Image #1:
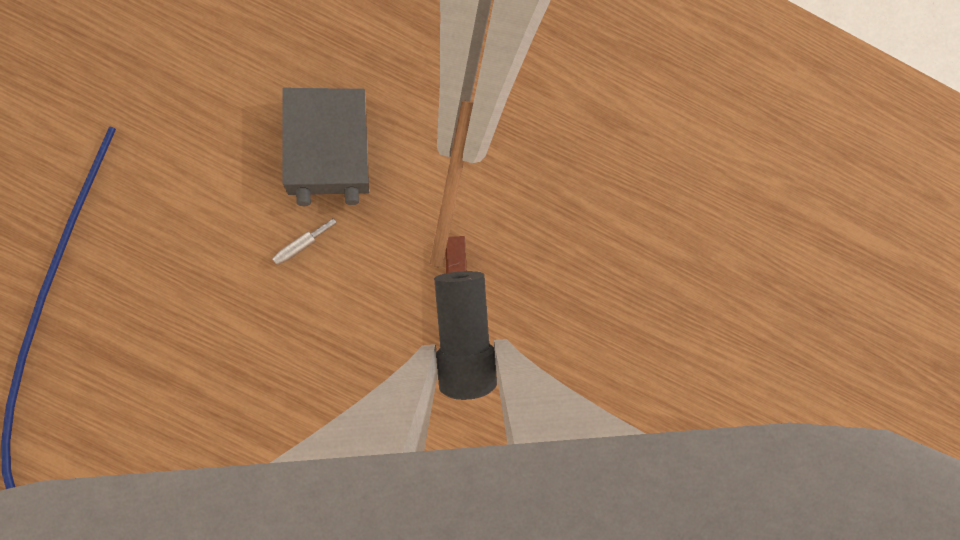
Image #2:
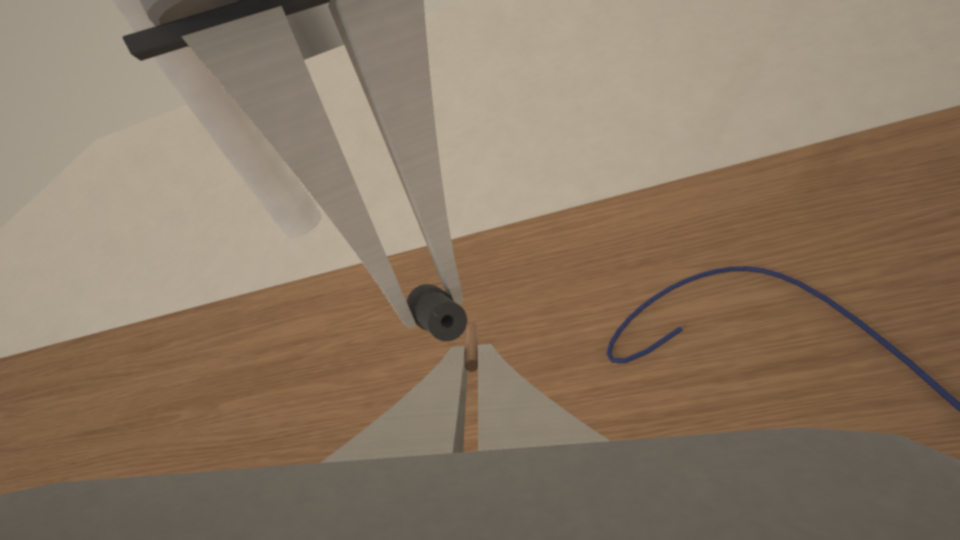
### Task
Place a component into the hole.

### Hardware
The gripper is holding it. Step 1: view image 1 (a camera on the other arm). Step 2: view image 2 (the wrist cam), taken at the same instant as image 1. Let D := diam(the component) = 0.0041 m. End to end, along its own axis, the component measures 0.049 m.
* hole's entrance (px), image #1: (459, 276)
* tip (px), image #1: (435, 265)
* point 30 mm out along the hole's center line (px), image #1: (451, 173)
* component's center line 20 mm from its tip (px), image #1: (448, 202)
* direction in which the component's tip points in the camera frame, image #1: [-0.21, 0.92, 0.31]
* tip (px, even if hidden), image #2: (472, 328)
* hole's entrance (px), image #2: (447, 321)
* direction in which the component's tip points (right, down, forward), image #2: [-0.01, -0.10, 0.99]
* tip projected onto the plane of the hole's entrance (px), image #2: (470, 326)
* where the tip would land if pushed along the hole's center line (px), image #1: (436, 274)

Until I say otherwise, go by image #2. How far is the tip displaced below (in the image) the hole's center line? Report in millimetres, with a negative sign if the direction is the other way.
2.5

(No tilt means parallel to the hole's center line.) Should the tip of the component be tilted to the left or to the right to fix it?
The tip should be tilted to the left.

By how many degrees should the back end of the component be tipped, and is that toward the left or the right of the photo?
18°, toward the right.

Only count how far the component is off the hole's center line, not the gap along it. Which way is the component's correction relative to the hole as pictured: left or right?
Left
